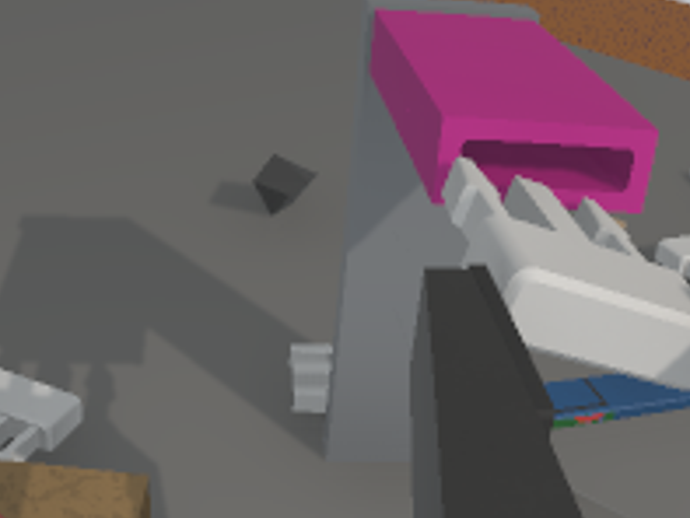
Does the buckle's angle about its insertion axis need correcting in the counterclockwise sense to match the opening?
Yes.

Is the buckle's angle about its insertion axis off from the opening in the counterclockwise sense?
No.

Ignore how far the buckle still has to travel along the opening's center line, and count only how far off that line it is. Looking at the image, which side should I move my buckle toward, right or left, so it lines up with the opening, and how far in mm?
Right, 4 mm

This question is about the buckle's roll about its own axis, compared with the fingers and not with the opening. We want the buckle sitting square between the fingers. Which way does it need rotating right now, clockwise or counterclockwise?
It needs rotating counterclockwise, by 15.3°.

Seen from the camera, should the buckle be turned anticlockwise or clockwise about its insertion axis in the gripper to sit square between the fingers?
Anticlockwise

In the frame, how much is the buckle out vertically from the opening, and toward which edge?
4 mm, toward the bottom edge
